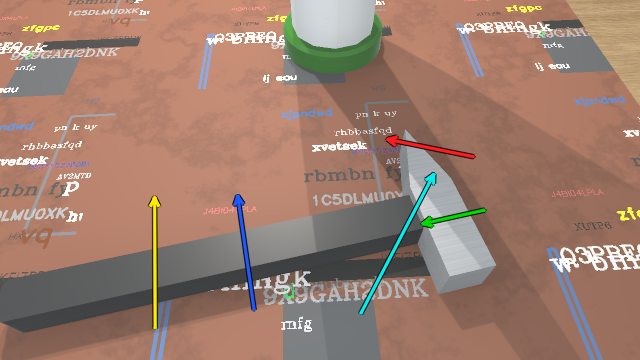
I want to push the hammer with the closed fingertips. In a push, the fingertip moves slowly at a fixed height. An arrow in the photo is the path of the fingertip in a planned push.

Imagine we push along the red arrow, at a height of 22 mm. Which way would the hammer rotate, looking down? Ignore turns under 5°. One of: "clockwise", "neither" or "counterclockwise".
counterclockwise
